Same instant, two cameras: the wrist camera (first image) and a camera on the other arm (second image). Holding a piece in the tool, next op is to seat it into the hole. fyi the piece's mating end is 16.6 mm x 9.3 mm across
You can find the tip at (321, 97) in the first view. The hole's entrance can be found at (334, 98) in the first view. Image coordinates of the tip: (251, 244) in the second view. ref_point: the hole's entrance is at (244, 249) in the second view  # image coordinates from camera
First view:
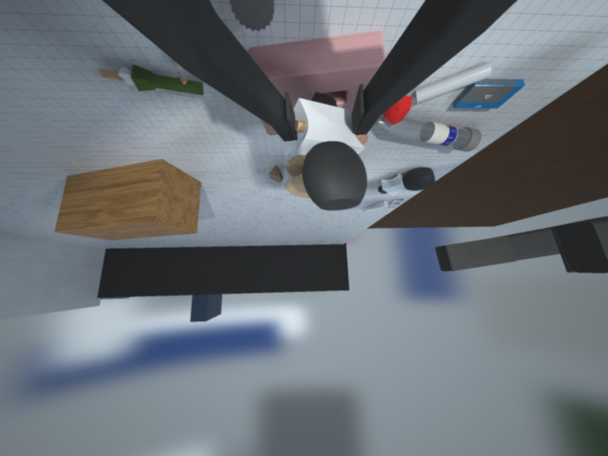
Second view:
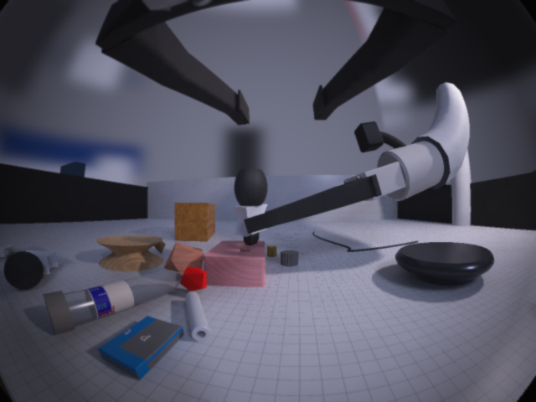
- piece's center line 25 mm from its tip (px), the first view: (326, 128)
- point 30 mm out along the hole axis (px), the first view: (337, 135)
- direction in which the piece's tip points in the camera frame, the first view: [-0.13, -0.96, 0.24]
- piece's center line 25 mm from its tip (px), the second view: (251, 220)
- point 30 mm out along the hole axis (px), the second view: (244, 220)
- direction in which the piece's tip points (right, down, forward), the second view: [0.00, 1.00, 0.06]
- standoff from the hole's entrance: 4 mm
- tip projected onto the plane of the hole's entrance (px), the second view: (251, 248)
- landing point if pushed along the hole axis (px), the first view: (320, 91)

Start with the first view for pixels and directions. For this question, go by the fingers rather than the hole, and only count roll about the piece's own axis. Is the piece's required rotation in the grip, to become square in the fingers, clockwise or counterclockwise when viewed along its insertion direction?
Counterclockwise

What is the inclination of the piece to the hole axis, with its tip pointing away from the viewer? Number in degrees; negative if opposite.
0.2

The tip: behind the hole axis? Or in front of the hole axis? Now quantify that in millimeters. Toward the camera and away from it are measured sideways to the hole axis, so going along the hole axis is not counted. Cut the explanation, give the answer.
7 mm in front

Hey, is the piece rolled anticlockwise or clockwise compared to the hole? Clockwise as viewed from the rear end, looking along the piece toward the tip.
clockwise

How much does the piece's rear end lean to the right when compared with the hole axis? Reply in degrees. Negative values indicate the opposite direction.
5.9
